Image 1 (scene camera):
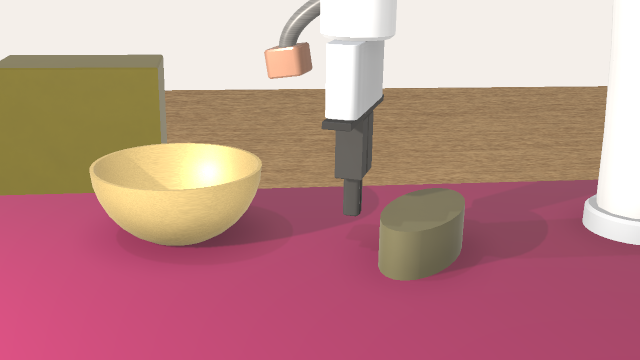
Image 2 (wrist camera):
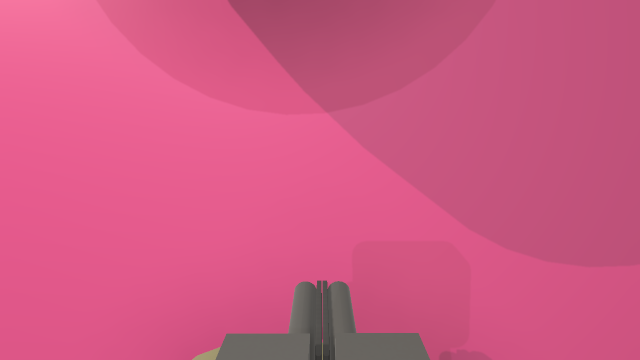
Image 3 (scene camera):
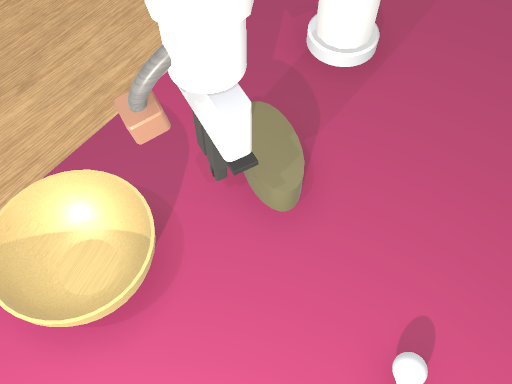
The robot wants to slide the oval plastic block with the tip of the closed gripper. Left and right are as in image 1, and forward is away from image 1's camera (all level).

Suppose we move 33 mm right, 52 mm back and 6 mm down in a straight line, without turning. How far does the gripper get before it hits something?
About 28 mm
